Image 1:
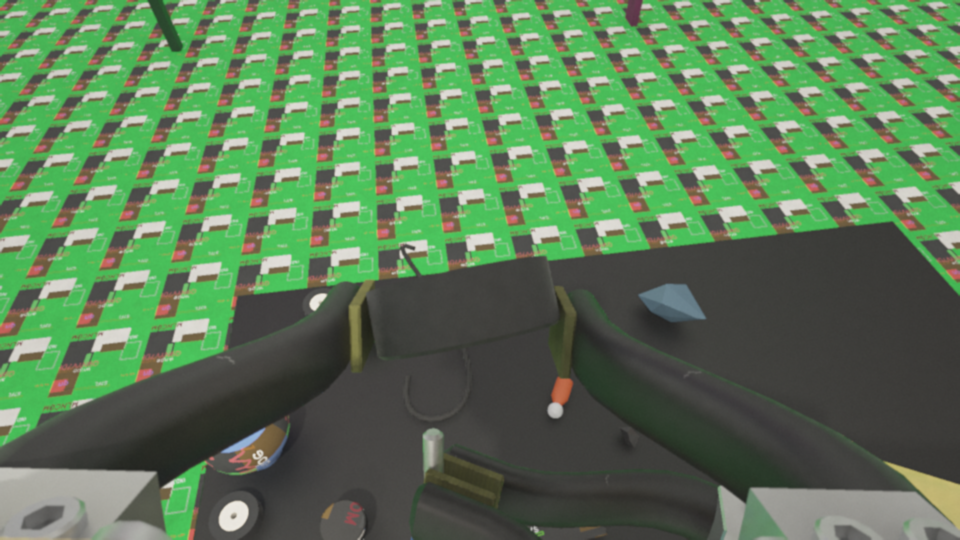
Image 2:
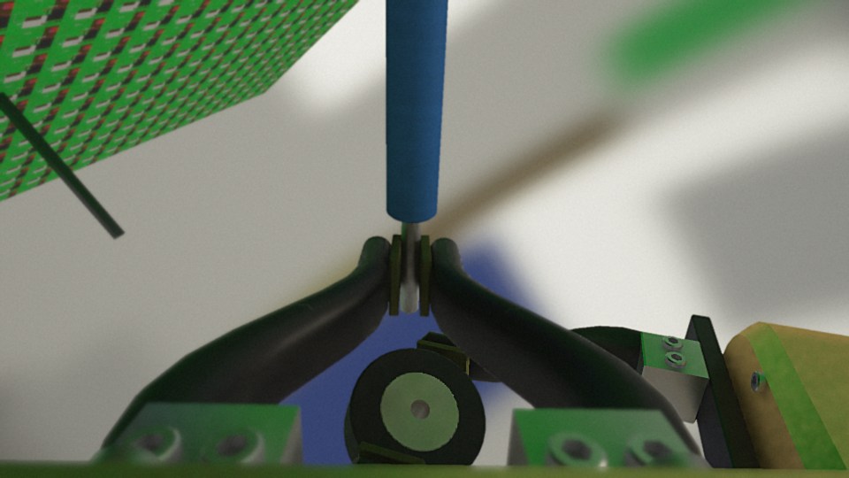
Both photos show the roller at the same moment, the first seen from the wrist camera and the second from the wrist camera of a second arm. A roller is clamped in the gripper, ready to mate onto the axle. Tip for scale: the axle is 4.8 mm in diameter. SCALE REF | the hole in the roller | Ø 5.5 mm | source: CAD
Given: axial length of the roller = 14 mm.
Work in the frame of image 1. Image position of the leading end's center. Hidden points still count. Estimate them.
(470, 339)

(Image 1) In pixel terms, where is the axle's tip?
(432, 432)

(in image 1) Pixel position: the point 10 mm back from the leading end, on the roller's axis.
(460, 293)

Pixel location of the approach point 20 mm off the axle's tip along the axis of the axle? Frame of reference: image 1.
(431, 352)

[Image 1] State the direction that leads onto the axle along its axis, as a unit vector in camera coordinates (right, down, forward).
[0.00, 0.97, 0.24]

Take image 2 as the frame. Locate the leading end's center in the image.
(420, 409)

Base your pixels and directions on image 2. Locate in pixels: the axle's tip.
(409, 310)

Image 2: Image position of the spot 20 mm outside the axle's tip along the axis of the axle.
(407, 364)

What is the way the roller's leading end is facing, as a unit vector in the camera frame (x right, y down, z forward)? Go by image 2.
[0.24, -0.66, -0.71]

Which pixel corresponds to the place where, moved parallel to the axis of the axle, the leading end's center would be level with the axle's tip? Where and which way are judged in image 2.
(423, 337)

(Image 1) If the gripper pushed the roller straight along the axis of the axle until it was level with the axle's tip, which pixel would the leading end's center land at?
(470, 449)

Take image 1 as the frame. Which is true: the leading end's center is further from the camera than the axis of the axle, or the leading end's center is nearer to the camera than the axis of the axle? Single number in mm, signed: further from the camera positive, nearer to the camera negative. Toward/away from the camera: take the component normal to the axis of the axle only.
-7.6

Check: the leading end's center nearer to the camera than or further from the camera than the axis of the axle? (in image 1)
nearer

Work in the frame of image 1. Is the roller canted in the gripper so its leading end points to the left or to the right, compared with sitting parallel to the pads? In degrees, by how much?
right, 13.7 deg

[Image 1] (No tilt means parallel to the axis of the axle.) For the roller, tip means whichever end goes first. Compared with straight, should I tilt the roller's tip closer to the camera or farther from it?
Farther from the camera.

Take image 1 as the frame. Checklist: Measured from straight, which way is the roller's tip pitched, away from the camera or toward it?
The tip is pitched 17.9° toward the camera.

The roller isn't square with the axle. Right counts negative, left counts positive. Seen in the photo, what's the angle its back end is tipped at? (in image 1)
10.7°

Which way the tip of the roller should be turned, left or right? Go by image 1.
It should be turned to the left.

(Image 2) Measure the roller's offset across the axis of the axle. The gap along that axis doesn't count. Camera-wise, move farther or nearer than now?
Farther

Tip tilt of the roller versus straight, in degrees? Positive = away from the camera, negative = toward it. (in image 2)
-16.8°

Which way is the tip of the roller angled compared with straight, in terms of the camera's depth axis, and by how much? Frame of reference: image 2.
Toward the camera, 16.8°
